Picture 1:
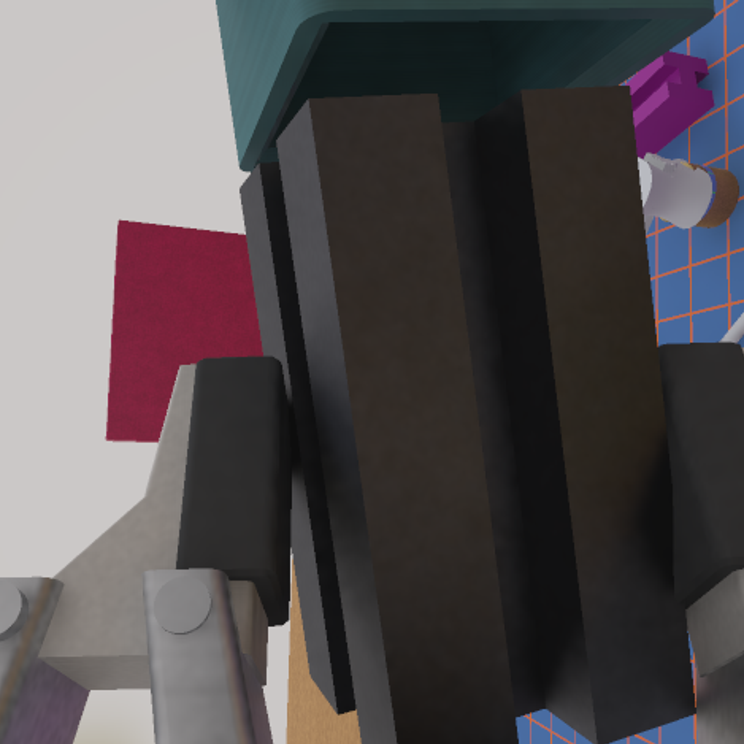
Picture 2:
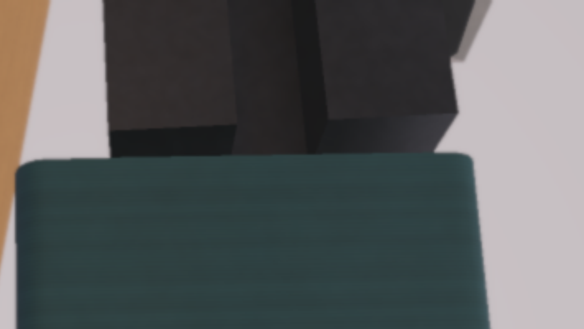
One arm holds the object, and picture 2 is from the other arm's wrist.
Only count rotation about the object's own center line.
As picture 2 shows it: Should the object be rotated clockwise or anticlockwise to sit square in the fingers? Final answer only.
Clockwise
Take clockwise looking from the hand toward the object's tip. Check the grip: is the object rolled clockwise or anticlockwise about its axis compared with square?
Clockwise
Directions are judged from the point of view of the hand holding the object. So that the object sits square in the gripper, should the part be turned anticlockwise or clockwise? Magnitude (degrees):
Anticlockwise, 19°
